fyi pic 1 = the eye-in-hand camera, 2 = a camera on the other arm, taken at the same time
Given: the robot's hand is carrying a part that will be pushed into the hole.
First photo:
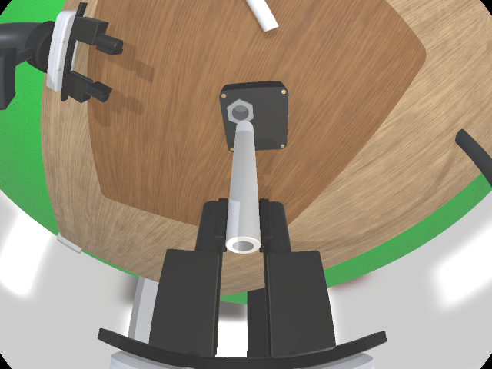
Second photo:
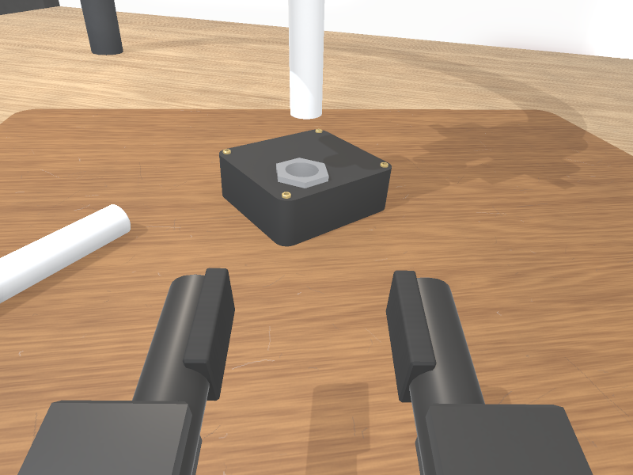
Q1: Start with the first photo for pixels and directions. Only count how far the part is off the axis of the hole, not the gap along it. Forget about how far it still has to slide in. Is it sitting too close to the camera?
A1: No
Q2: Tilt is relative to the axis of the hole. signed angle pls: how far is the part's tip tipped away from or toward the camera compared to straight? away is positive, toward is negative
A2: +2.4°
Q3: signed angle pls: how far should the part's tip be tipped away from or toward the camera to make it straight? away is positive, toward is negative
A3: -2.4°
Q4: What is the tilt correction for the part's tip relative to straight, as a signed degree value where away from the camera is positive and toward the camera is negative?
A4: -2.4°
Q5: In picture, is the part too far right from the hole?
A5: Yes
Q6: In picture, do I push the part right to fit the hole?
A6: No
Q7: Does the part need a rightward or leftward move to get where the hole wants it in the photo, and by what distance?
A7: Leftward, 5.2 mm
